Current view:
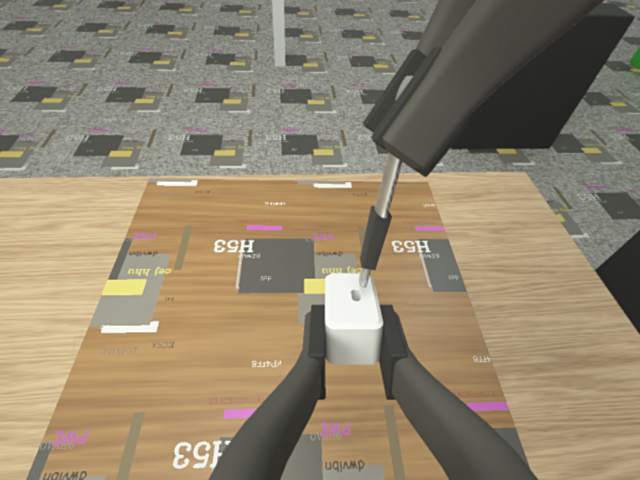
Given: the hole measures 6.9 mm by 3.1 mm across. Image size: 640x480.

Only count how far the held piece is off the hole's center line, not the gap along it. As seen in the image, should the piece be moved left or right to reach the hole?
Left
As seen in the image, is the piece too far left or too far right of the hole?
Too far right
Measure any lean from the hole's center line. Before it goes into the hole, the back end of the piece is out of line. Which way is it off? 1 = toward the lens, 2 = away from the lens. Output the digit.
2
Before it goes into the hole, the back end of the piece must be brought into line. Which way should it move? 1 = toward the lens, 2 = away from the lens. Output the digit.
1
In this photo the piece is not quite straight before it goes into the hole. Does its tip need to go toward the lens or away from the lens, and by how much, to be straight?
Away from the lens, 5°
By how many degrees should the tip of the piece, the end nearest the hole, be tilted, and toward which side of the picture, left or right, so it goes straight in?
10° to the right
